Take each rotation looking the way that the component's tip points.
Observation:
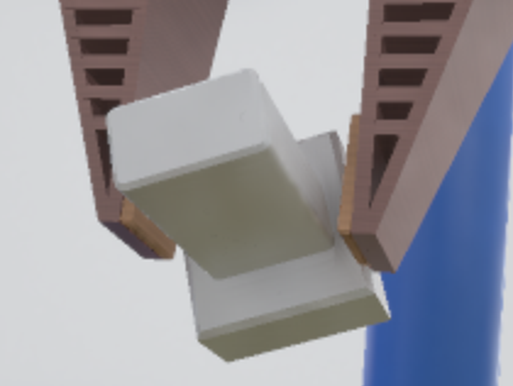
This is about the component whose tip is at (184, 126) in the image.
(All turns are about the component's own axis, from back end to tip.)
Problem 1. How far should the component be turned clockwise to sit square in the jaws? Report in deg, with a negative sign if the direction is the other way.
-19

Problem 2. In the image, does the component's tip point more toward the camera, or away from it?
toward
